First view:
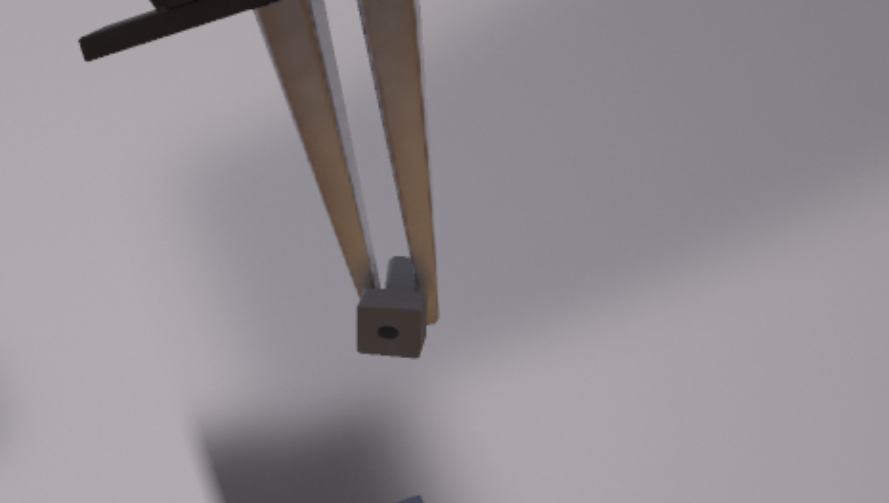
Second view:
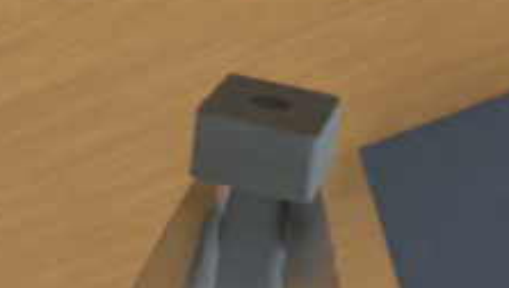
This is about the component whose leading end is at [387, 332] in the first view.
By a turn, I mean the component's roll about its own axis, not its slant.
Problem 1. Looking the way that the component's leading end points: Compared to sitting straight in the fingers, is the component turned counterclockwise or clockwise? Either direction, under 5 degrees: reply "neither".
Counterclockwise

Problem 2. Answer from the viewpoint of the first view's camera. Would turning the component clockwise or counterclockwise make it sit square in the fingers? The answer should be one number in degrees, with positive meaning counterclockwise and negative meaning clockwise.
12
